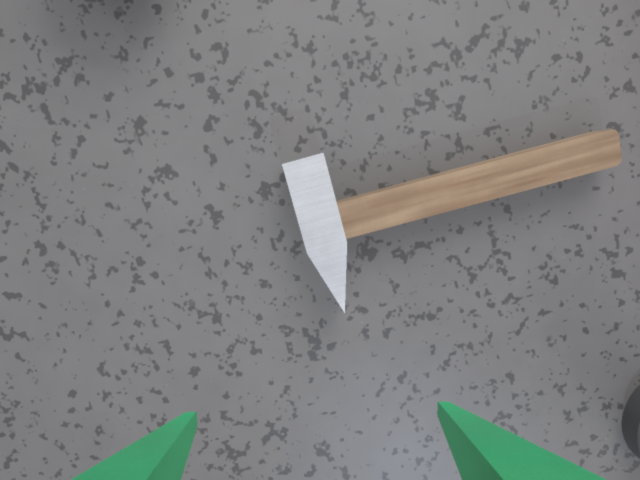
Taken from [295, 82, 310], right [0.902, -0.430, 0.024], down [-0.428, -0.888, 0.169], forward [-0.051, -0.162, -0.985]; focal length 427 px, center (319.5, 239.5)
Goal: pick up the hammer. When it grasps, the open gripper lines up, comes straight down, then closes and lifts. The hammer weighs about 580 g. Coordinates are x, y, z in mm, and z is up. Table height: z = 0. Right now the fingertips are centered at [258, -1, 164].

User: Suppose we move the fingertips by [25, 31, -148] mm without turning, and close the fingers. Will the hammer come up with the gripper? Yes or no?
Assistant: Yes
